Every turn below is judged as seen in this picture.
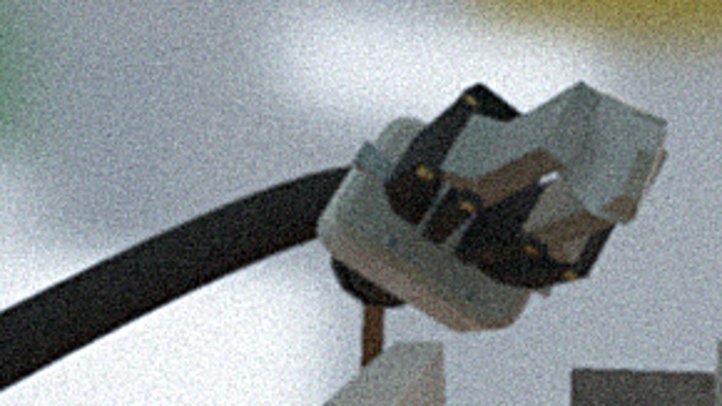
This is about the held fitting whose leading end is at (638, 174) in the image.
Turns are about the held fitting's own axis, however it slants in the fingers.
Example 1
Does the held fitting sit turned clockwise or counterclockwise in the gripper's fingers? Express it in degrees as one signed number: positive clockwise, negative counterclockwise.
-18
